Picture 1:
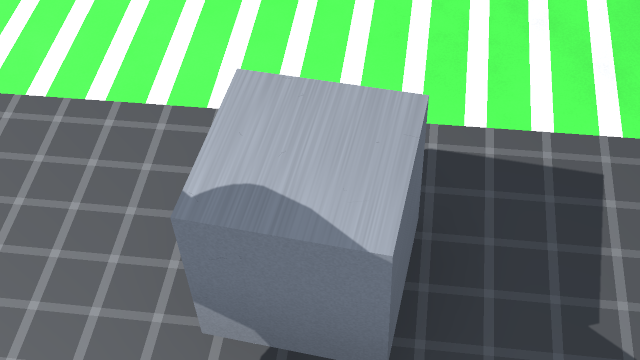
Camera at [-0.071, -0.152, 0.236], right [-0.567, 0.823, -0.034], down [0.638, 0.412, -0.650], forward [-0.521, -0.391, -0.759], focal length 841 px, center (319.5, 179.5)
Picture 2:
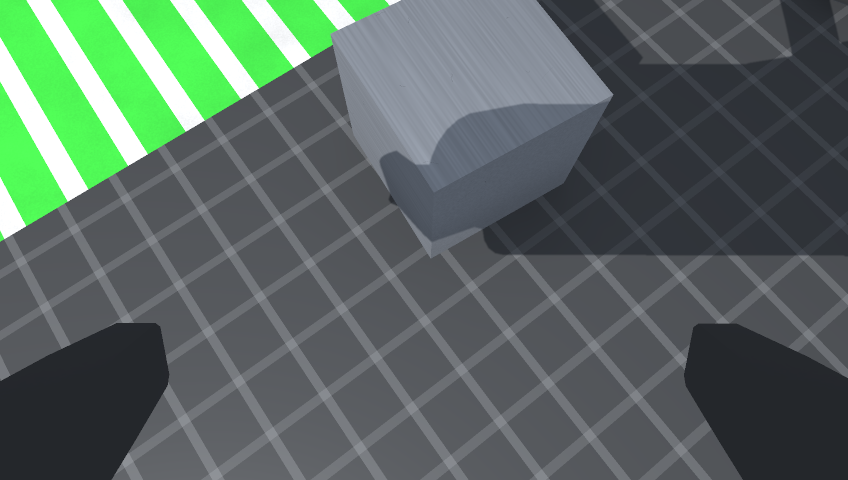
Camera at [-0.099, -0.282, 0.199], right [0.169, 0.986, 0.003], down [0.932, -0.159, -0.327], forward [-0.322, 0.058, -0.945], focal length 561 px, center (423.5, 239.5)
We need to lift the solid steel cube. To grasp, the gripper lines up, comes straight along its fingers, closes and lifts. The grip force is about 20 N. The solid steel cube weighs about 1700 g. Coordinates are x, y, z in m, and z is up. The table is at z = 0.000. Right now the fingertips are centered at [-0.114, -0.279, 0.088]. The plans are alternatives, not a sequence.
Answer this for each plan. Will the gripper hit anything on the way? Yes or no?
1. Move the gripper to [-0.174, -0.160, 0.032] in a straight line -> Yes
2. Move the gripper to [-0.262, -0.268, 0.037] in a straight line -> Yes
